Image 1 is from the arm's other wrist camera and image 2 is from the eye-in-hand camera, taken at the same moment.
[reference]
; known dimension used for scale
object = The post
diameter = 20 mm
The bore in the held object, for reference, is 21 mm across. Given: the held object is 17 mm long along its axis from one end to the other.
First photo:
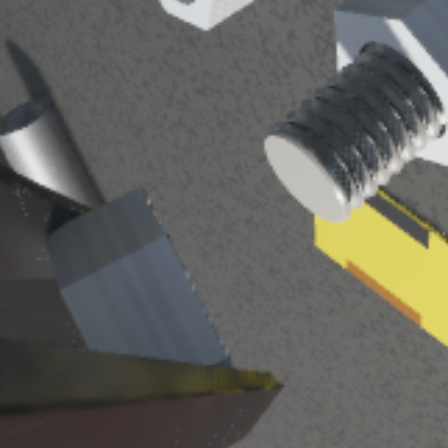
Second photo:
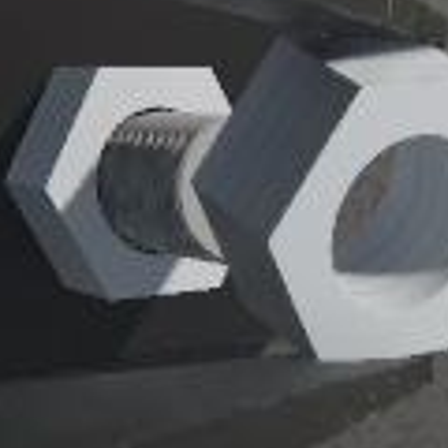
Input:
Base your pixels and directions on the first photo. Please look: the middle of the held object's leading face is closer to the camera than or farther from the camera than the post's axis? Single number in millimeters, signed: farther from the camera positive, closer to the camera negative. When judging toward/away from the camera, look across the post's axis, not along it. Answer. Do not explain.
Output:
-5.7
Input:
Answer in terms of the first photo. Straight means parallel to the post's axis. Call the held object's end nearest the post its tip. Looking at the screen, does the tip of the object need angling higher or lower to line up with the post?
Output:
Higher
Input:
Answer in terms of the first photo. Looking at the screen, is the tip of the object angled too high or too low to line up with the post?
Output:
Too low
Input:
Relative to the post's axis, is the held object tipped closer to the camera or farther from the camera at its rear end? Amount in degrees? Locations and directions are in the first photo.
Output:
10° farther
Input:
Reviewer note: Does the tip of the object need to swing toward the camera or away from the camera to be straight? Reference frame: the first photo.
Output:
The tip needs to swing 10° away from the camera.
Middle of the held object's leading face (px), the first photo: (195, 296)
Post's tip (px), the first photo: (302, 179)
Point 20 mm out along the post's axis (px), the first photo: (215, 260)
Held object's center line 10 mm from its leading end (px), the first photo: (137, 326)
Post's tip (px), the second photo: (240, 191)
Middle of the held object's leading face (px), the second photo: (324, 169)
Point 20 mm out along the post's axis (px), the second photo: (320, 200)
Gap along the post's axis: 27.5 mm
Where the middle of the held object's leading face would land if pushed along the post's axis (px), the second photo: (212, 159)
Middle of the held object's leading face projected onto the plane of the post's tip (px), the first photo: (319, 180)
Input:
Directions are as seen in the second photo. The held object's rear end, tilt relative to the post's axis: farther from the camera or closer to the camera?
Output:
Farther
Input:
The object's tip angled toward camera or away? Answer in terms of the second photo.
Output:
toward
